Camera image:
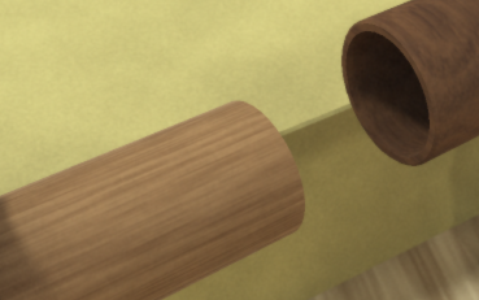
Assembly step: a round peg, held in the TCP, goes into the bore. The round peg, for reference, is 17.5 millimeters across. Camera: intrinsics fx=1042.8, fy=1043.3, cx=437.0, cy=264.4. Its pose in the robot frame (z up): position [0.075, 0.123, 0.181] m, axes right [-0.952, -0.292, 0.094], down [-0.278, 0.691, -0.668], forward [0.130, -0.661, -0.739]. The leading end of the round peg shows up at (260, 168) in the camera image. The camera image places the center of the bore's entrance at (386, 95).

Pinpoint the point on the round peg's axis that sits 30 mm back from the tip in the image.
(30, 273)
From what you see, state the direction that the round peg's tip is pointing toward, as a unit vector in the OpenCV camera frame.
[0.73, -0.42, 0.54]
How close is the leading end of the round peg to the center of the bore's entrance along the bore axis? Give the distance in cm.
2.16 cm
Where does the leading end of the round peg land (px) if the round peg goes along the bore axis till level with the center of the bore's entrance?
(397, 105)
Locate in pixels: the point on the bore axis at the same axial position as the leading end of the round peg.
(249, 158)
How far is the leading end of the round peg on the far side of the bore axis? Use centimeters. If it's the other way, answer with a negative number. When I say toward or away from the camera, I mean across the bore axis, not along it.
-0.16
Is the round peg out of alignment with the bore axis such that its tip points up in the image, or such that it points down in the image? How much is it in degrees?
0°
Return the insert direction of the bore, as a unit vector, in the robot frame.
[-0.54, -0.84, 0.00]
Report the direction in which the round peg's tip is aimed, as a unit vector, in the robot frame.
[-0.50, -0.86, -0.05]
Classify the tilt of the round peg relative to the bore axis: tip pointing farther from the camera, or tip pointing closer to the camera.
Farther
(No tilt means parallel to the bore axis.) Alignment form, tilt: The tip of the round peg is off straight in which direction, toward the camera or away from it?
The tip is off straight by 4° away from the camera.
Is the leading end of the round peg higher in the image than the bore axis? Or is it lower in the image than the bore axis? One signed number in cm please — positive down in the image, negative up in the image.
0.18
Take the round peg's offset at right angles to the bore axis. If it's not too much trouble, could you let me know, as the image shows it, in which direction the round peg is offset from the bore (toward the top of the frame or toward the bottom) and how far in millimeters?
Toward the bottom of the frame, 1.8 mm
